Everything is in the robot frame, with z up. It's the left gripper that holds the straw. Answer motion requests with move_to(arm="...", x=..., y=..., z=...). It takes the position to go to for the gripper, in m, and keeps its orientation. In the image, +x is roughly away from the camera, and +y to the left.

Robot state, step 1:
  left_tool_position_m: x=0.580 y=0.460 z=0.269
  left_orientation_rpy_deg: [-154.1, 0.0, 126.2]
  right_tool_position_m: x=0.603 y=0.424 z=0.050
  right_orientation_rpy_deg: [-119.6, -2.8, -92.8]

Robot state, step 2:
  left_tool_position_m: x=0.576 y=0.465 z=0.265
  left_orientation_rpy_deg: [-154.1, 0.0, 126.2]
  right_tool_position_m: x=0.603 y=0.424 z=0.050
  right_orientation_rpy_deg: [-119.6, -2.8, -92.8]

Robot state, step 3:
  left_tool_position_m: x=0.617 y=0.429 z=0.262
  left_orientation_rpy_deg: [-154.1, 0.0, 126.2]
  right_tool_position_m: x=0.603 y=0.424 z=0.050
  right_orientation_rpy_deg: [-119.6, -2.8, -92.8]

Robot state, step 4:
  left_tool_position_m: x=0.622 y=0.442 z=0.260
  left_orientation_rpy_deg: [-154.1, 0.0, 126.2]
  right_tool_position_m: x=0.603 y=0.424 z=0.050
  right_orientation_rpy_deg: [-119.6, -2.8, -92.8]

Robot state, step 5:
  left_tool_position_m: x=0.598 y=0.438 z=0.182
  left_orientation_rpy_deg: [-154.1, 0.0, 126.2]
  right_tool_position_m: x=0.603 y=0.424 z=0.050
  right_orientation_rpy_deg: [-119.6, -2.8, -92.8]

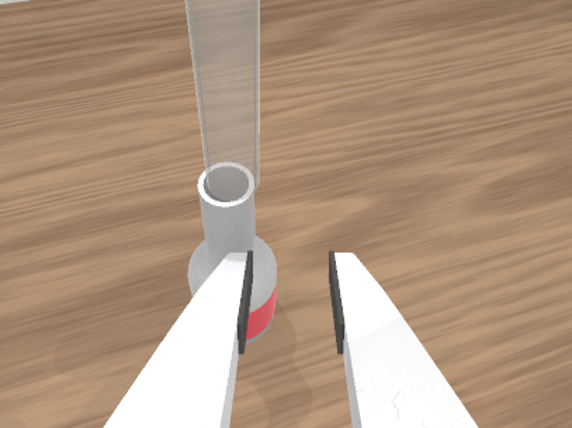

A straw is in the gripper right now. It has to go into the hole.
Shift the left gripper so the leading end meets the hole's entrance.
move_to(arm="left", x=0.615, y=0.441, z=0.159)
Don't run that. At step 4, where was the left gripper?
x=0.622 y=0.442 z=0.260
